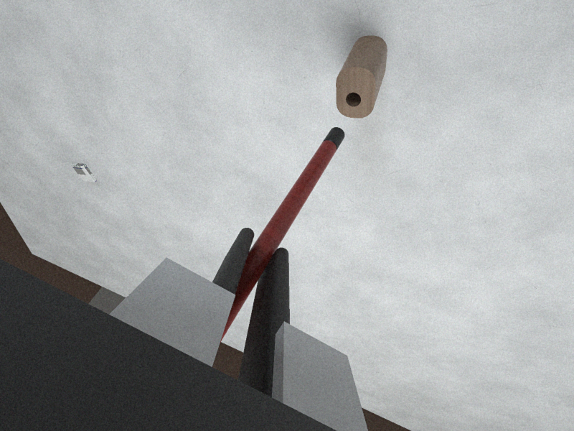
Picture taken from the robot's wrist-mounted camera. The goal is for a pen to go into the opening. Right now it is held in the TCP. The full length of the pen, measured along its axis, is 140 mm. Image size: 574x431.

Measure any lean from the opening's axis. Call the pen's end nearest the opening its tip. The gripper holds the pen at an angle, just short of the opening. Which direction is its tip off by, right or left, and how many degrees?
Right, 6 degrees
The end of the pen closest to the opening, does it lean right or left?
It leans right.
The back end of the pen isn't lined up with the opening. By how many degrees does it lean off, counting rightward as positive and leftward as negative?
-6°
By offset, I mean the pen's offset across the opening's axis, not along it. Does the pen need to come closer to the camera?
Yes.
